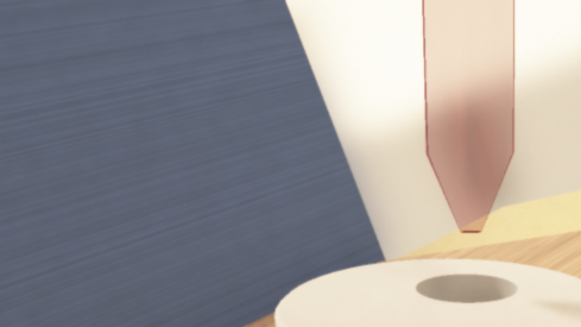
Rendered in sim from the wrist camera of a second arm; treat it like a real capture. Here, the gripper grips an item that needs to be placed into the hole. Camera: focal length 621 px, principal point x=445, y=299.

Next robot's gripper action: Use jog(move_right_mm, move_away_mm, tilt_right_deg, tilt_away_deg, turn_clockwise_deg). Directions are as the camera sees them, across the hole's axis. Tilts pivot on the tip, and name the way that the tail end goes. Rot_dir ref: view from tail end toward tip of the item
jog(-0.6, 1.4, 1, -4, 0)
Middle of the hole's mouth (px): x=466, y=287
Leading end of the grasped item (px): x=471, y=231
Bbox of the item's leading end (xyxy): [460, 230, 481, 233]
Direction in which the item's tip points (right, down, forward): [0.02, 0.97, 0.24]
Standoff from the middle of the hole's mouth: 9.5 mm
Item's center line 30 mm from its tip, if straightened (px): x=473, y=23
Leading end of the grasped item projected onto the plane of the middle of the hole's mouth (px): x=470, y=289
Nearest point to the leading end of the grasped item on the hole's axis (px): x=467, y=230
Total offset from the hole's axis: 1.5 mm
